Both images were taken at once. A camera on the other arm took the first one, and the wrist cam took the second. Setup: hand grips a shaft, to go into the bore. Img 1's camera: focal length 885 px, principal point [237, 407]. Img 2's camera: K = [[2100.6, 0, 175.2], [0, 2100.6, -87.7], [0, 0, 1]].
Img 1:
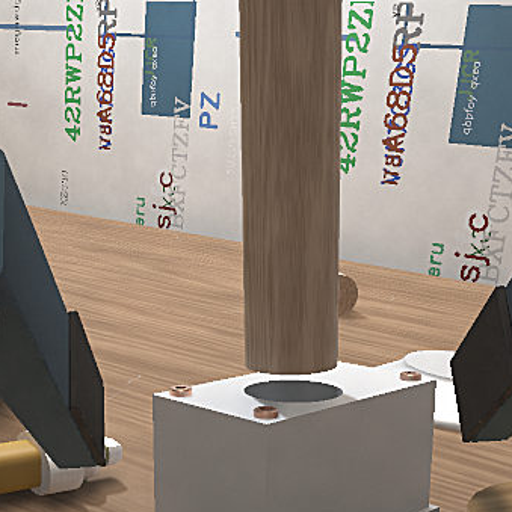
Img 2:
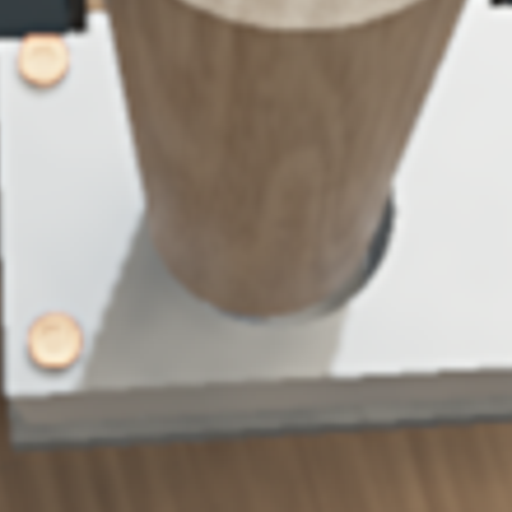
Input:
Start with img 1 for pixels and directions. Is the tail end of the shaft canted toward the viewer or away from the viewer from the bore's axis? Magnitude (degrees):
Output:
2° toward
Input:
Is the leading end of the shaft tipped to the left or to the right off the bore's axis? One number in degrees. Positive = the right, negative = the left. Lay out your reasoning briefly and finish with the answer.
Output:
Leading end at [291, 364]
50 mm back along its center line: [290, 175]
If it were straight, that would be at [294, 175]
The difference has a component of 4.1 px to the left
At about 3.87 px/mm, that's 4.1 / 3.87 = 1.1 mm
Its tail end leans asin(1.1 / 50) = 1° that way, so its leading end points to the right
Final answer: 1
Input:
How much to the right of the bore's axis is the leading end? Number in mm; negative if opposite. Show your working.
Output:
Leading end at [291, 364], bore at [293, 390]
Gap along the axis ≈ 7.9 mm
Pushed straight in, it lands at [290, 392]
Its miss has a component of 2.6 px to the left
Scale that way ≈ 3.62 px/mm
Offset = 2.6 / 3.62 = 0.7 mm
Final answer: -0.7
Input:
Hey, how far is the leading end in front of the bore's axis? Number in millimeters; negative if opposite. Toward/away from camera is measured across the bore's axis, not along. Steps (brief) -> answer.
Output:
Leading end at [291, 364], bore at [293, 390]
Gap along the axis ≈ 7.9 mm
Pushed straight in, it lands at [290, 392]
Its miss has a component of 1.9 px toward the viewer
Scale that way ≈ 0.82 px/mm
Offset = 1.9 / 0.82 = 2.3 mm
Final answer: 2.3
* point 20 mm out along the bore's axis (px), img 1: [294, 319]
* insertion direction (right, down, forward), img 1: [0.00, 0.97, 0.25]
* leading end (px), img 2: [260, 201]
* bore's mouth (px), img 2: [275, 204]
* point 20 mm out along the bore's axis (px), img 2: [286, 169]
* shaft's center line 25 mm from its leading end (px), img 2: [265, 155]
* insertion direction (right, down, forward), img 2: [-0.01, 0.31, 0.95]
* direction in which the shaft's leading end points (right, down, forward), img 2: [0.02, 0.31, 0.95]
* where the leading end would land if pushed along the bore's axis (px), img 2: [257, 214]
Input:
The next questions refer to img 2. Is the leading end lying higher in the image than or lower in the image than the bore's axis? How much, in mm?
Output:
1.1 mm lower
